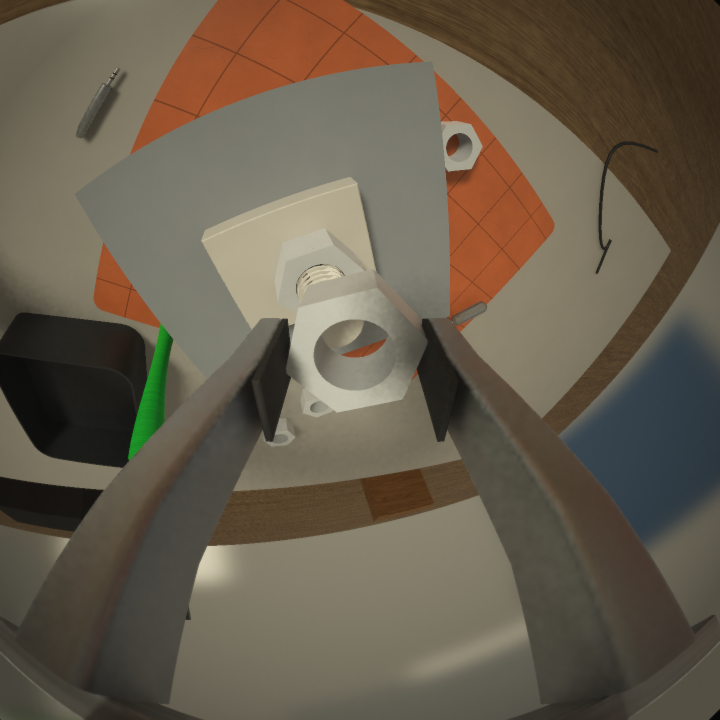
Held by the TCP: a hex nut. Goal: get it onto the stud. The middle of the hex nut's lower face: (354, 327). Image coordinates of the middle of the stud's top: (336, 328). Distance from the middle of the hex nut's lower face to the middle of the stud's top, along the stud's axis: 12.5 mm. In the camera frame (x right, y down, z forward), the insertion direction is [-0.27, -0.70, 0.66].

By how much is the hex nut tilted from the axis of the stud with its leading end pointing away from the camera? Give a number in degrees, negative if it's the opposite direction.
20
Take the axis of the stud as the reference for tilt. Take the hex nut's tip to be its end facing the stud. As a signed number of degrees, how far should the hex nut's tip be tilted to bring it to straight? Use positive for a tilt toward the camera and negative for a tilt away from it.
+20°
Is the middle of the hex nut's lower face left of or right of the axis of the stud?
right
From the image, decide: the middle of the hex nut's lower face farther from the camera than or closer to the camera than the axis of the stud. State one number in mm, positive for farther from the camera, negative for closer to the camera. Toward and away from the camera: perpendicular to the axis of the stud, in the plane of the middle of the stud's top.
-8.8
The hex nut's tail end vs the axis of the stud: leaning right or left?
left
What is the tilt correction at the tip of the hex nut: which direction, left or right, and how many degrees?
Left, 10°
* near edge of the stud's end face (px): (328, 309)
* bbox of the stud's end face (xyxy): [309, 306, 362, 348]
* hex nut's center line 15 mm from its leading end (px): (354, 348)
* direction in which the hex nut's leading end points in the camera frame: [0.00, -0.51, 0.86]
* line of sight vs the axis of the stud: 43°
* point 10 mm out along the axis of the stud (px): (342, 345)
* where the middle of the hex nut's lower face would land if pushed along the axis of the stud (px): (345, 306)
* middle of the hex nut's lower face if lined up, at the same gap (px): (344, 350)
